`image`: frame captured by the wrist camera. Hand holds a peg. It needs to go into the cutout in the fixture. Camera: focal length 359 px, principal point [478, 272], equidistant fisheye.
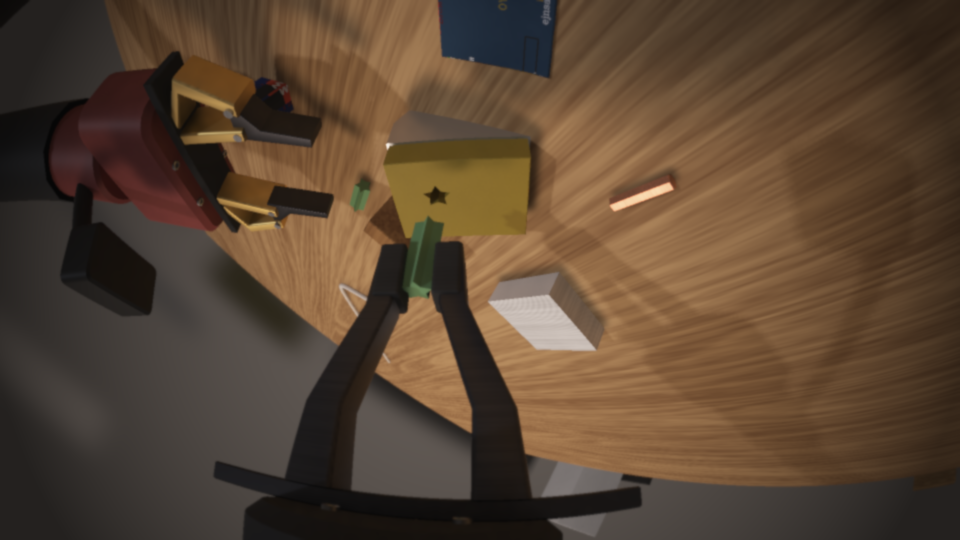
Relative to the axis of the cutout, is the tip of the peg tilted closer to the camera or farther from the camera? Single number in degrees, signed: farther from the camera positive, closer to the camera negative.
-0.9
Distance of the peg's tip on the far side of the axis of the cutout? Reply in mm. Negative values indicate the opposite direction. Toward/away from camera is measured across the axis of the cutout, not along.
-5.1
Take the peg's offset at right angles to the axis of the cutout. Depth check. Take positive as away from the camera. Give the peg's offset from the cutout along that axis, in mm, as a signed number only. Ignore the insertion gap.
-5.1
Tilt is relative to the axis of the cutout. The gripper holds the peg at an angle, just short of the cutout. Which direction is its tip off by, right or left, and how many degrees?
Right, 3.8 degrees
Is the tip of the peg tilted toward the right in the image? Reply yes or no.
yes
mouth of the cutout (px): [437, 196]
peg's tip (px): [430, 225]
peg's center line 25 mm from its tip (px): [418, 280]
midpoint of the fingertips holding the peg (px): [423, 254]
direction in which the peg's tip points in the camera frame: [0.08, -0.82, 0.56]
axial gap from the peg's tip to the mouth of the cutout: 22.0 mm
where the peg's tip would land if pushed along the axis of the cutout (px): [435, 187]
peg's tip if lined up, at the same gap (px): [432, 234]
